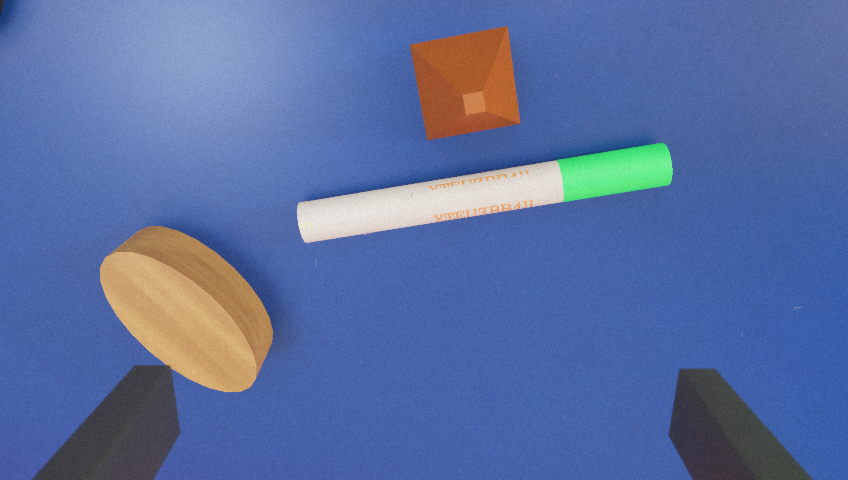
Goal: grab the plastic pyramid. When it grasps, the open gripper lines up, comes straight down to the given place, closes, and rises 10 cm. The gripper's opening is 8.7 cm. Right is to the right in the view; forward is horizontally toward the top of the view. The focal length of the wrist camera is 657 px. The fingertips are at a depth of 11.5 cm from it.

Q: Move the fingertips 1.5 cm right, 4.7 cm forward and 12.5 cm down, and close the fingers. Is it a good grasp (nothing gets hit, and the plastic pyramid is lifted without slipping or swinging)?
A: Yes.

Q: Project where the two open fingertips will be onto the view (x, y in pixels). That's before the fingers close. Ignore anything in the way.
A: [338, 59] and [602, 60]

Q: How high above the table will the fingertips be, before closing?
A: 2.8 cm
